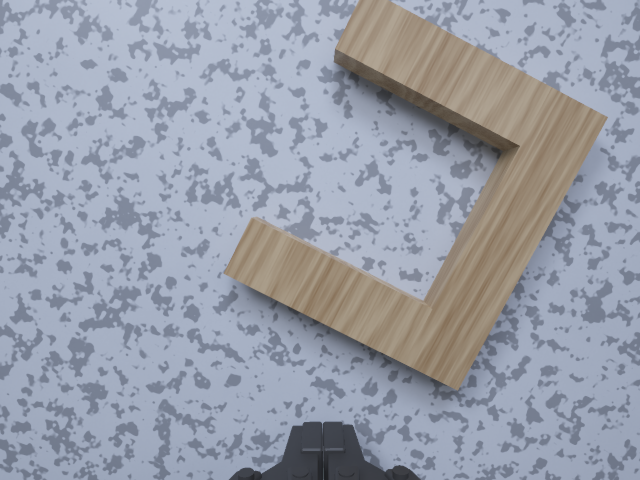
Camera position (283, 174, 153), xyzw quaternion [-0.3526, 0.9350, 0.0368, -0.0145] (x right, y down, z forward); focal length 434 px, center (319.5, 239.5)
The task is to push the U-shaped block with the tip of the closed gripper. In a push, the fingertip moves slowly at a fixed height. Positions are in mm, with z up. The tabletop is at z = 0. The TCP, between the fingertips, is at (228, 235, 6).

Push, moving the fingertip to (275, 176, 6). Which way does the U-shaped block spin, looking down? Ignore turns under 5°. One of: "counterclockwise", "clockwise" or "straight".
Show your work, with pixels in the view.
The push goes from (322, 438) to (334, 225).
In the view, it goes mostly up.
The center of mass is at (431, 208).
The push's line passes left of the center of mass.
Pushing up, left of the center of mass, turns it clockwise.
Answer: clockwise

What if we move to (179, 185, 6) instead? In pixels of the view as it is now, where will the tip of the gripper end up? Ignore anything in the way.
(523, 425)
